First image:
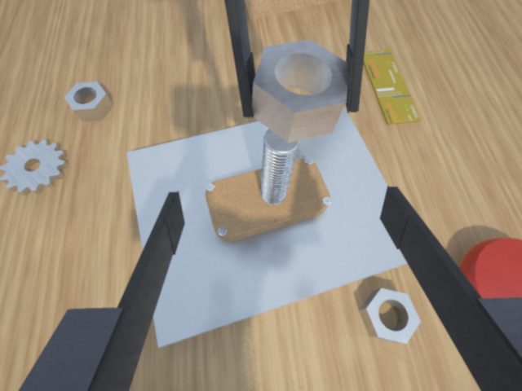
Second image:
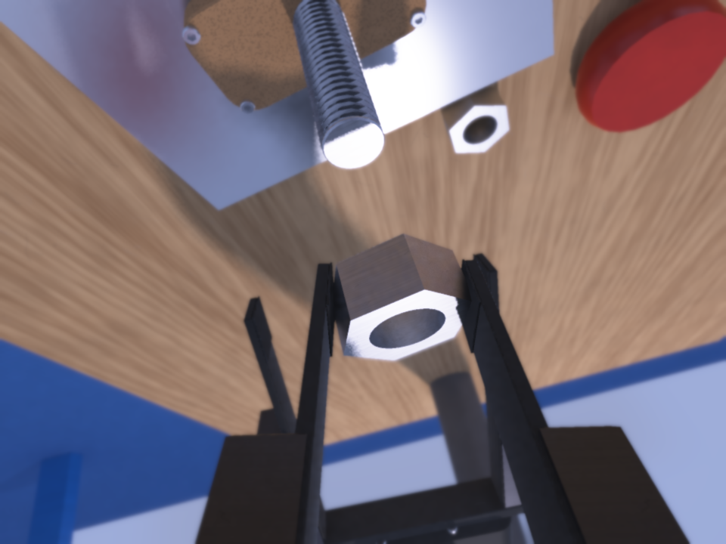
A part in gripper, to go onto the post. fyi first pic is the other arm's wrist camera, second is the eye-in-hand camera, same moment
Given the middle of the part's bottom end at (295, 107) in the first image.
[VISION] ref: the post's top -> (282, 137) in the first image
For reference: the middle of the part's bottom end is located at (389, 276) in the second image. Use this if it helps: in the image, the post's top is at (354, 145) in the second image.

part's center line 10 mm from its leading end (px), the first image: (299, 88)
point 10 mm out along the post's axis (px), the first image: (284, 125)
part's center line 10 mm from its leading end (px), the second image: (399, 306)
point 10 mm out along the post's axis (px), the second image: (360, 168)
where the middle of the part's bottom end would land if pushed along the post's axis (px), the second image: (361, 175)
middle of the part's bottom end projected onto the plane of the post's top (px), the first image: (285, 158)

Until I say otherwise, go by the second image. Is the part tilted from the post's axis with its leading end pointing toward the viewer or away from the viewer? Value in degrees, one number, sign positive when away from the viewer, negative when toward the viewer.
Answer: 1

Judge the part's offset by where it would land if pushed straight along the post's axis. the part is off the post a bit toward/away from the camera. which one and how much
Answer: away, 13.2 mm

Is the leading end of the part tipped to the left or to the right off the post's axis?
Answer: left

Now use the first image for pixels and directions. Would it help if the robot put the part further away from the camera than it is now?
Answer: Yes

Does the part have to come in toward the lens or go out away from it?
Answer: out
